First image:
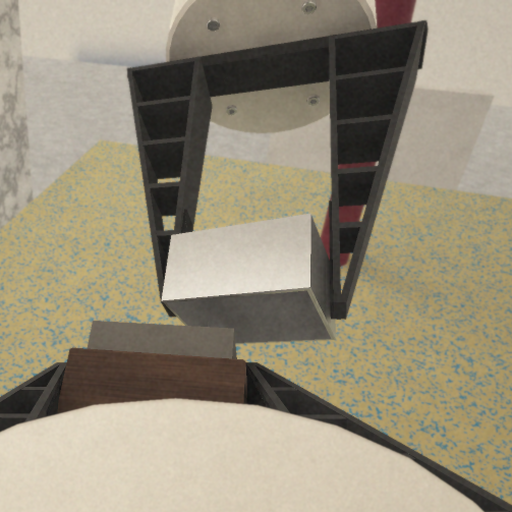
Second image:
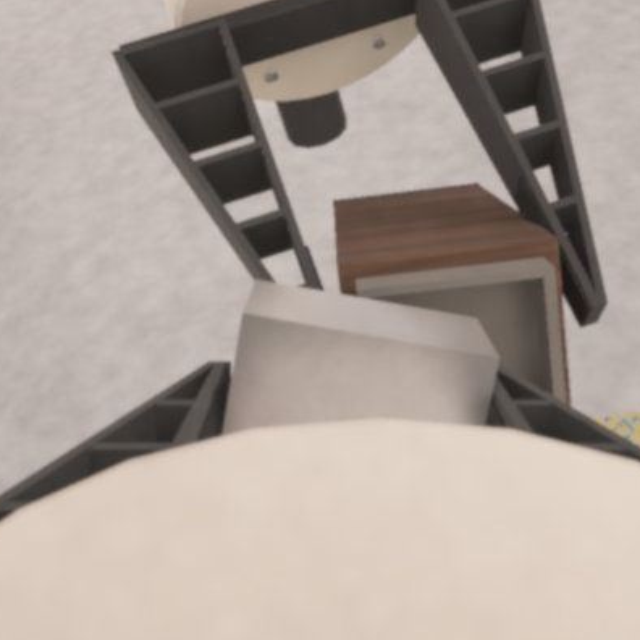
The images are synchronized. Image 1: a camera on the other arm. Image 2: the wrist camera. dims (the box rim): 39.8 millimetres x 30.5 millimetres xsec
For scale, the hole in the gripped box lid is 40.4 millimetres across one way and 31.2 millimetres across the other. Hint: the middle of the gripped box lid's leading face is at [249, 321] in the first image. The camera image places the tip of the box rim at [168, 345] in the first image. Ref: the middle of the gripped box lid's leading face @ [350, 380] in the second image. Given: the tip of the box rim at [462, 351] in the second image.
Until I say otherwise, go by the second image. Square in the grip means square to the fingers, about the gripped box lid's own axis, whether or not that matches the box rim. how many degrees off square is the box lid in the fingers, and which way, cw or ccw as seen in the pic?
10° cw
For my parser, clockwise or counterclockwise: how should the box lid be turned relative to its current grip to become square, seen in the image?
counterclockwise
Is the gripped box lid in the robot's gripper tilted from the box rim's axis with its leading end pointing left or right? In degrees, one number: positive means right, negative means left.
1
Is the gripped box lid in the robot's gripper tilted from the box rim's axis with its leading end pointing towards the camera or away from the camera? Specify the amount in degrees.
0°
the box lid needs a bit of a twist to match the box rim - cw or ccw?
ccw
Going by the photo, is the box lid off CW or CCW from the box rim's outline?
It's off 17° CW.
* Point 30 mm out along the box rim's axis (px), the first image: [179, 259]
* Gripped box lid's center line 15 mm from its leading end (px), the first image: [252, 277]
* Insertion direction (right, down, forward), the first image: [-0.15, 0.87, -0.47]
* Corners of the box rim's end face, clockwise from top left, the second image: [357, 290], [554, 267], [566, 411], [374, 432]
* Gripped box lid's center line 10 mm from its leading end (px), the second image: [351, 400]
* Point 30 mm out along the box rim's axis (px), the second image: [490, 406]
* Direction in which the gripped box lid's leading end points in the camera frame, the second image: [0.03, -0.16, 0.99]
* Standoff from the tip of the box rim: 9 mm
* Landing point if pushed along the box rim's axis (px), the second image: [349, 364]
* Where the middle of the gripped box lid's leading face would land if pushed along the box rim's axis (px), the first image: [248, 350]
